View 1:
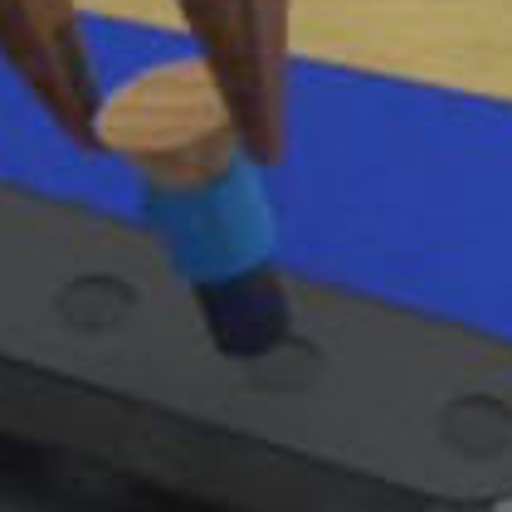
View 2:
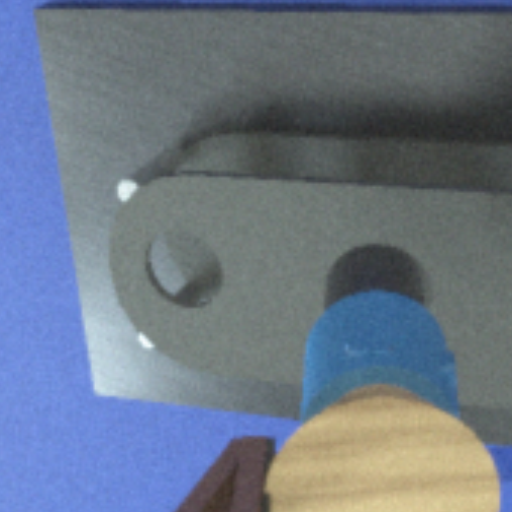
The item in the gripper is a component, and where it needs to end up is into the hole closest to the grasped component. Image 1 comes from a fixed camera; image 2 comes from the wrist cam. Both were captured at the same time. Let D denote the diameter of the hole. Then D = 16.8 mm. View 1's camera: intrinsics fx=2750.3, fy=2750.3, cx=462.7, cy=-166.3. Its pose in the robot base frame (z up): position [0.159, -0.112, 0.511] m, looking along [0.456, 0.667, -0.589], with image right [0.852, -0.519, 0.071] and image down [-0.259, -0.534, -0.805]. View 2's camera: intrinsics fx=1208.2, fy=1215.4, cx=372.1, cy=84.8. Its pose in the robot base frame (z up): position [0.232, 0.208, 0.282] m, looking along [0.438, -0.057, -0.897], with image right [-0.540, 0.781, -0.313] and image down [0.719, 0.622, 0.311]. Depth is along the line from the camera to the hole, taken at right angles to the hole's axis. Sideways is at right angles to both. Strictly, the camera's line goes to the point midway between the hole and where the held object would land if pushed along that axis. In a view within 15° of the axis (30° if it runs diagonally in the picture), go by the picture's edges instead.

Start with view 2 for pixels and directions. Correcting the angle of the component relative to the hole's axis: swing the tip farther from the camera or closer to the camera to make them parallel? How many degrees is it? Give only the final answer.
Closer, 10 degrees

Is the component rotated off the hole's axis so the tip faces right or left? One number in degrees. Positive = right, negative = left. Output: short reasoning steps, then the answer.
Tip at (373, 285)
50 mm back along its center line: (381, 470)
If it were straight, that would be at (253, 462)
The difference has a component of 110.5 px right
At about 7.81 px/mm, that's 110.5 / 7.81 = 14.1 mm
Its tail end leans asin(14.1 / 50) = 16° that way, so its tip points left
Answer: -16

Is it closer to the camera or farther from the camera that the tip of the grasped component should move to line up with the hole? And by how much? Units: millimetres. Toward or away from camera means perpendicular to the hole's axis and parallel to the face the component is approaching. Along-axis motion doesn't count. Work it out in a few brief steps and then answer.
View 2: tip at (373, 285), hole at (388, 287)
View 1: tip at (253, 332), hole at (283, 364)
Let g be the gap along the axis, d the offset away from view 2's camera, and s the offset to the right in view 2
s ≈ -2.2 mm
In view 2 it looks 1.2 mm out along the axis: 0.55 g + 0.84 d + 0.01 s = 1.2
In view 1 it looks -6.3 mm across the axis (right is positive): 0.81 d - 0.58 s = -6.3
Solving: g = 16.5 mm, d = -9.4 mm
Answer: Farther, 9.4 mm

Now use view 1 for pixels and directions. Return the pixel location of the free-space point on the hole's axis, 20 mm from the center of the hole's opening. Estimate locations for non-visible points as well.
(287, 294)

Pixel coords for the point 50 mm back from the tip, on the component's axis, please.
(180, 129)

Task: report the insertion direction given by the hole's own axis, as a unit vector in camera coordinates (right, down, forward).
[-0.07, 0.80, 0.59]

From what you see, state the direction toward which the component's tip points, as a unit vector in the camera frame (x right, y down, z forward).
[0.24, 0.85, 0.47]

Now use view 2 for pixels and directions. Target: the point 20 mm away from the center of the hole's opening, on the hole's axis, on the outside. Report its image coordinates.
(352, 342)

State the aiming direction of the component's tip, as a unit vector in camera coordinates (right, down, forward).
[-0.02, -0.32, 0.95]

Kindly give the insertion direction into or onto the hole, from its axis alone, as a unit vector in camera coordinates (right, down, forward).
[0.31, -0.31, 0.90]

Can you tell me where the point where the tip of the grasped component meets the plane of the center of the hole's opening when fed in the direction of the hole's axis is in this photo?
(402, 243)

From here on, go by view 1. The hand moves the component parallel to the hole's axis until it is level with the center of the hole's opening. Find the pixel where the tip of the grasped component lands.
(251, 390)

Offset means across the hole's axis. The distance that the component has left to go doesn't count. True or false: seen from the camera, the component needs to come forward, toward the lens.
False

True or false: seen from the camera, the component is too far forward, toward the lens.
True
